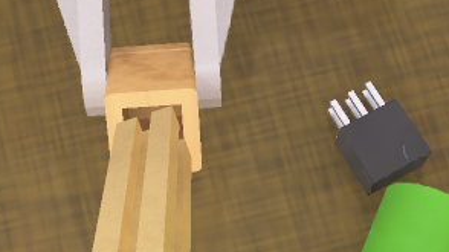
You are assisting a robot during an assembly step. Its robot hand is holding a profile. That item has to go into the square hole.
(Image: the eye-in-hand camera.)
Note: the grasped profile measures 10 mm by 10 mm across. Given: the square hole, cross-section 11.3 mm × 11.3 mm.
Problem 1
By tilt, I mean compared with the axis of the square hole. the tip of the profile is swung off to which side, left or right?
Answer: right

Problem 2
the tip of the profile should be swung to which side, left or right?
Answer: left

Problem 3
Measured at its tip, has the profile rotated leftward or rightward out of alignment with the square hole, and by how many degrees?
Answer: Rightward, 2.2°

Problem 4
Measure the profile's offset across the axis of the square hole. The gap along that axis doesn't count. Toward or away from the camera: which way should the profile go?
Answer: Away from the camera

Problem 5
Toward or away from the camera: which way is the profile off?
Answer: Toward the camera

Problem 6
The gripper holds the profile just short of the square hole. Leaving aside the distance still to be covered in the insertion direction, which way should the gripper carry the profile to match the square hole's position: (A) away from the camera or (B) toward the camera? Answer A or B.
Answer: A

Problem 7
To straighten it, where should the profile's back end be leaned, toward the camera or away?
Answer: It should be leaned away from the camera.

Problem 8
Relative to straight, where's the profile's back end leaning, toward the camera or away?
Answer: It's leaning toward the camera.

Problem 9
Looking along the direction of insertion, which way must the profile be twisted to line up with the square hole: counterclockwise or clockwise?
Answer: clockwise

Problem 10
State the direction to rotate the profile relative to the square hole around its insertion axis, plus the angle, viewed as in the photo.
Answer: clockwise, 15.5°

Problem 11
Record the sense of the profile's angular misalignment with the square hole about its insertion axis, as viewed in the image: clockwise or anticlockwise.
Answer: anticlockwise
